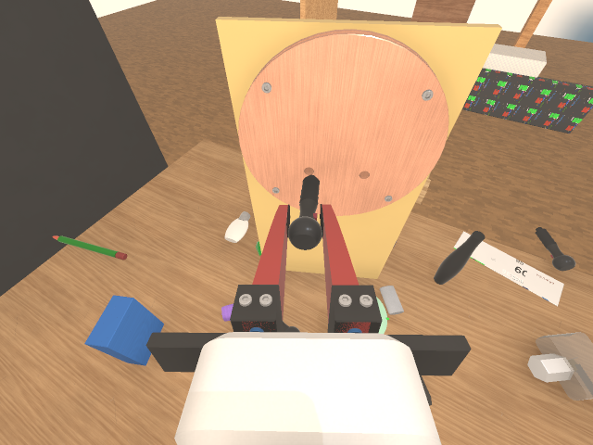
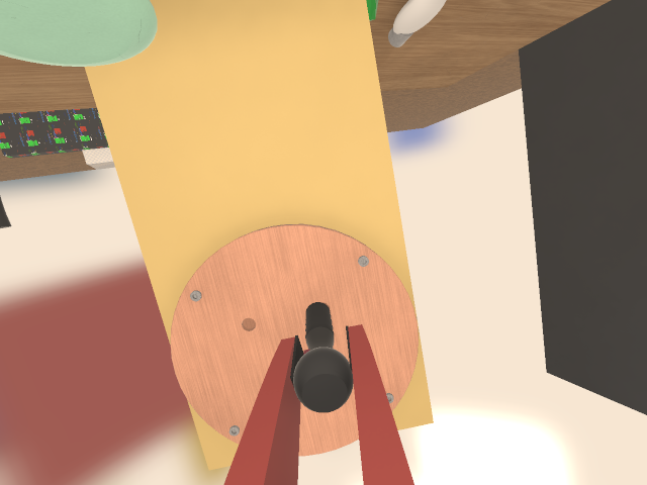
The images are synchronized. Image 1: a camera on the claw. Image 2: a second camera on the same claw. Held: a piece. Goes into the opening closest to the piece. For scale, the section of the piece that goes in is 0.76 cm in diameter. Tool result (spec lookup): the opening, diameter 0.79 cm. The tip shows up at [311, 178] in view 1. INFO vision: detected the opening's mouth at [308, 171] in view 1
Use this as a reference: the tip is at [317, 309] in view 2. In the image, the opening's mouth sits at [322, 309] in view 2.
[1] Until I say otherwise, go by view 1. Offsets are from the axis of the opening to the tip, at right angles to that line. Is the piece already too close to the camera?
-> No

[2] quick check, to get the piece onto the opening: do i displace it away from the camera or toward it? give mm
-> toward the camera, 2.5 mm

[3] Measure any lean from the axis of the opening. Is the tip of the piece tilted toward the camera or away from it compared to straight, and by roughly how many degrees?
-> Away from the camera, 4°

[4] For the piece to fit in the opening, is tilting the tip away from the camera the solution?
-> No
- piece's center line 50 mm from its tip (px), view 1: [305, 226]
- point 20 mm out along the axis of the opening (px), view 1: [306, 189]
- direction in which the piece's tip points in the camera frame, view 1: [0.11, -0.73, 0.68]
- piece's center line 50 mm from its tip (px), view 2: [322, 367]
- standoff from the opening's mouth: 5.2 mm
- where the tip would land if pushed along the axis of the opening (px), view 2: [317, 305]
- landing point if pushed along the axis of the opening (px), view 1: [312, 174]

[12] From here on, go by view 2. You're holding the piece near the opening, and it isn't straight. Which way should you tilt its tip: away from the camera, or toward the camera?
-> away

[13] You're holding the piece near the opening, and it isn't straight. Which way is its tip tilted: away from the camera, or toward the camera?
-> toward
